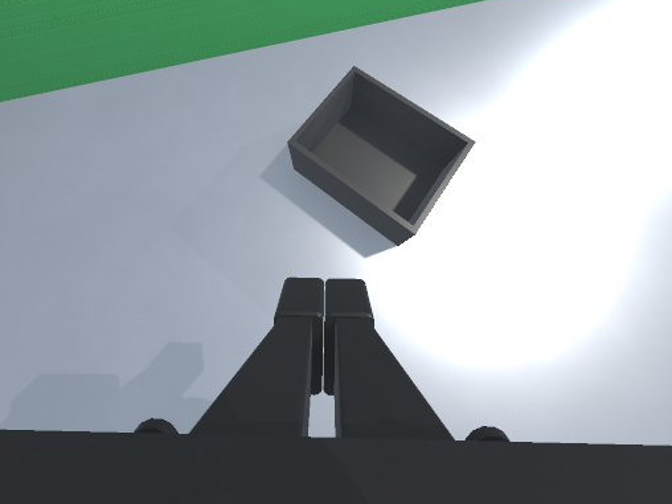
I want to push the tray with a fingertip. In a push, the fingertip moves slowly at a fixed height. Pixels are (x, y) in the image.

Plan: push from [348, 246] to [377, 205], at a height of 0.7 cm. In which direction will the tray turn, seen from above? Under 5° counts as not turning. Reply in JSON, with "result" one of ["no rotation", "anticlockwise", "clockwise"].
{"result": "anticlockwise"}

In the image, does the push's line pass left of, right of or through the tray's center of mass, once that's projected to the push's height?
Right of it

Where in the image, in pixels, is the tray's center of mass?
[375, 159]

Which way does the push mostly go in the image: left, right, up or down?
up
